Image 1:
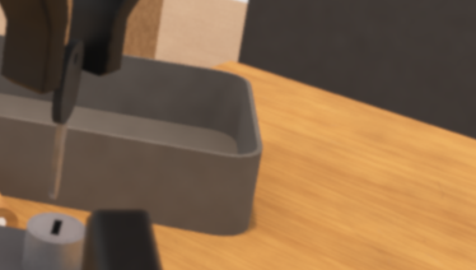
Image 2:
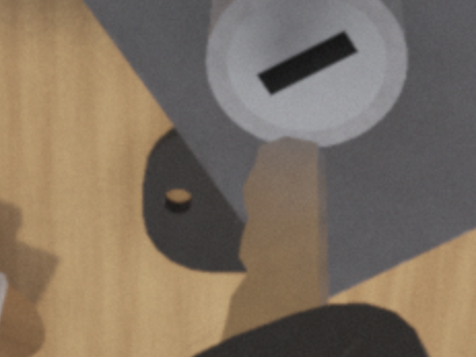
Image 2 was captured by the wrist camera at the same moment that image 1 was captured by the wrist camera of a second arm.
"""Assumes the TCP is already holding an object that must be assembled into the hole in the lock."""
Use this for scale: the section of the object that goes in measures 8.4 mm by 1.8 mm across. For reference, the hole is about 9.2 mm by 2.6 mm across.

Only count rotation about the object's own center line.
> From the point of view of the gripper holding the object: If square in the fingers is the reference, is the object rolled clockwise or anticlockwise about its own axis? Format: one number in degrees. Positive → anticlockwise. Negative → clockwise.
+26
